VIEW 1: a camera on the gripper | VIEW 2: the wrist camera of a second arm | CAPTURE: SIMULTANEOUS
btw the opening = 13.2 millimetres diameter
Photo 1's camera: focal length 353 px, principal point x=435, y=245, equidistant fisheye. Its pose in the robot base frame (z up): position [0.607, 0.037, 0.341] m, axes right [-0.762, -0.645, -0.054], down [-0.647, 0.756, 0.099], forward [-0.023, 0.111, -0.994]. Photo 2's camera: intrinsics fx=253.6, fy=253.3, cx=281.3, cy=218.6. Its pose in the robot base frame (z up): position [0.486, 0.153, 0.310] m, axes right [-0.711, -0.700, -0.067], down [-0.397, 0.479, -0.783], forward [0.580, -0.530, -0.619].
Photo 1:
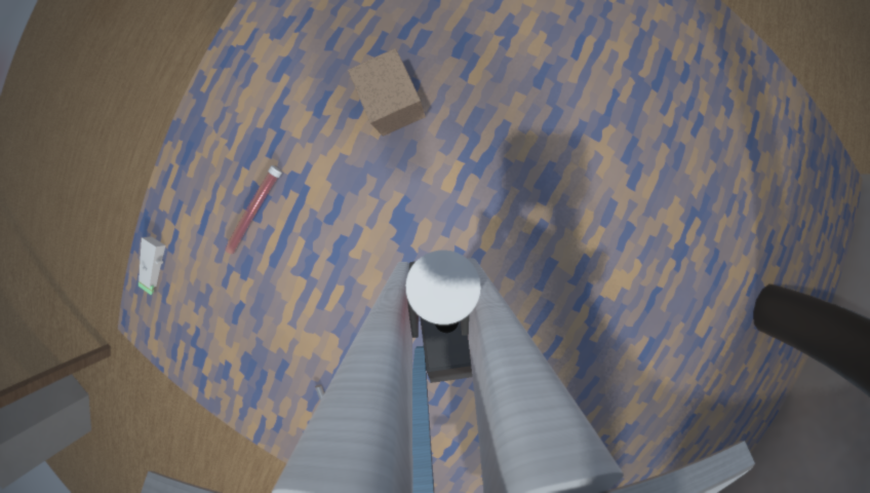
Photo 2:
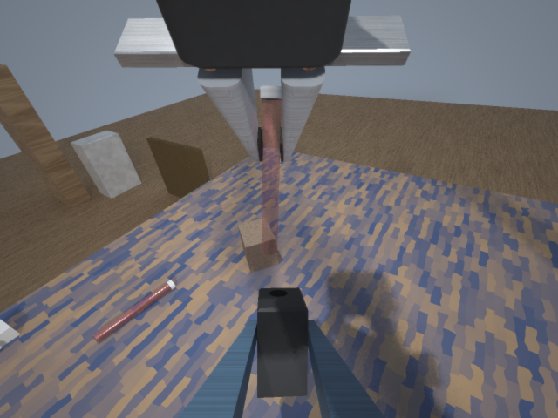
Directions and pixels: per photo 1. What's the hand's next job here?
Tilt the grasped test tube's back end 2° to the left and 16° away from the viewer, pivoting on its tip. Move the grasped test tube 6.0 mm to the right and 2.4 mm away from the viewer. Then slide it straight in.

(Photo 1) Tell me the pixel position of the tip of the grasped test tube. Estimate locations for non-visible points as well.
x=433, y=308

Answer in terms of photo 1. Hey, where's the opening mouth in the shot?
x=446, y=321

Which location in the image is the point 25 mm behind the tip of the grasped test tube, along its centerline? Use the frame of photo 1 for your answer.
x=434, y=306

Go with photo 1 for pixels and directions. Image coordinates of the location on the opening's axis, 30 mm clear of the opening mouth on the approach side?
x=446, y=303

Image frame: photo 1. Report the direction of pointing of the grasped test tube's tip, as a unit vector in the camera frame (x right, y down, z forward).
[-0.02, 0.21, 0.98]

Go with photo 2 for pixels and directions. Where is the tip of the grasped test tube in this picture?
x=269, y=251

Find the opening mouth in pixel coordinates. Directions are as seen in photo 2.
x=278, y=293

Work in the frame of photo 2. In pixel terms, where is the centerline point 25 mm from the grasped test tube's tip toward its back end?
x=270, y=217

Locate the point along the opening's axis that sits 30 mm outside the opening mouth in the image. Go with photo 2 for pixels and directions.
x=278, y=251

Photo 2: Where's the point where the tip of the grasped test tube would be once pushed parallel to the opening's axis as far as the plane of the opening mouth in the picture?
x=269, y=294

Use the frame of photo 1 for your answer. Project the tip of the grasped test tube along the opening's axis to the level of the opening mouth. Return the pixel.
x=435, y=326

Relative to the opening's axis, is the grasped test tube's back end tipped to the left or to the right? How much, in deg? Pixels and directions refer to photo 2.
1° right
